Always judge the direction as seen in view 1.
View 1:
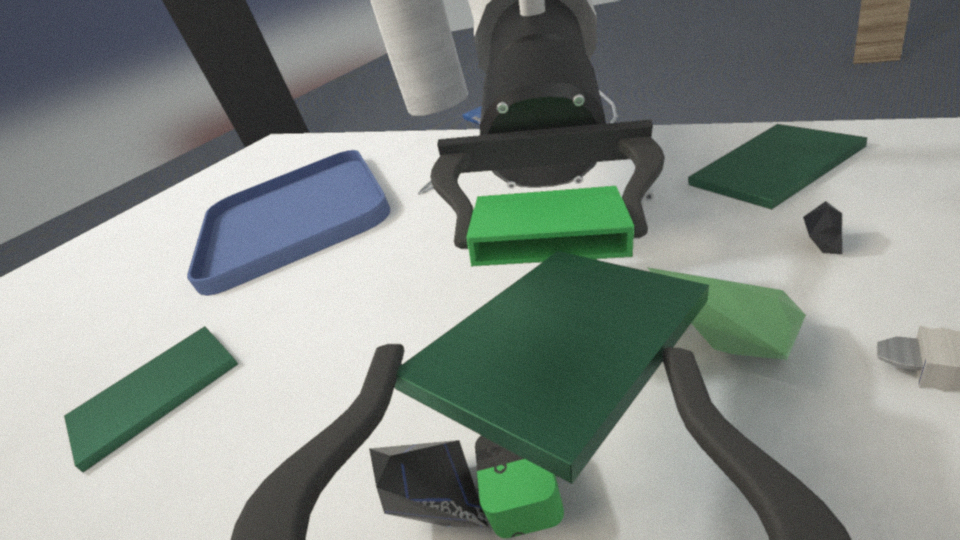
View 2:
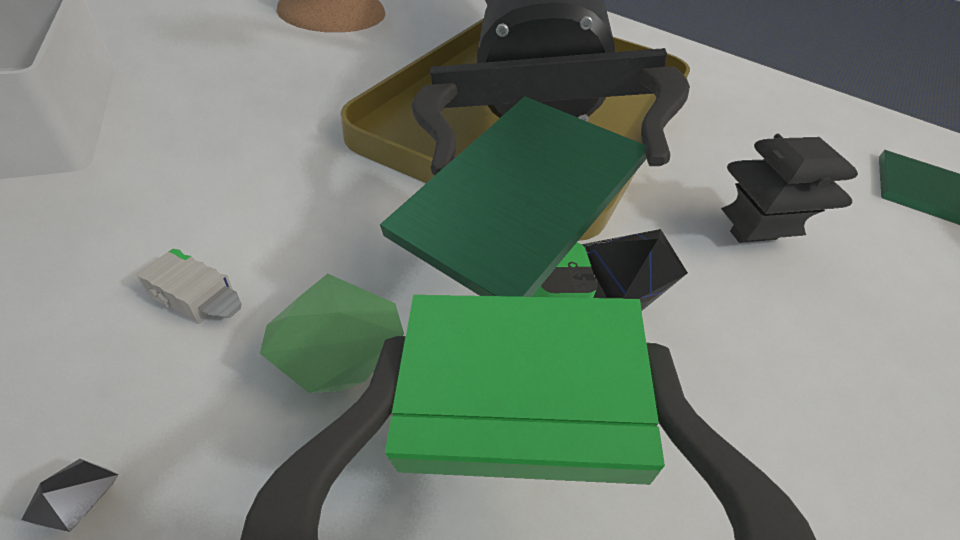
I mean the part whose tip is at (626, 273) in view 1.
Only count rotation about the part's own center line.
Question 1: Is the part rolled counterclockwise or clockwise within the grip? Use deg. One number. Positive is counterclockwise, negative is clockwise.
+4

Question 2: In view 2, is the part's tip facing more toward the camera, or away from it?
toward
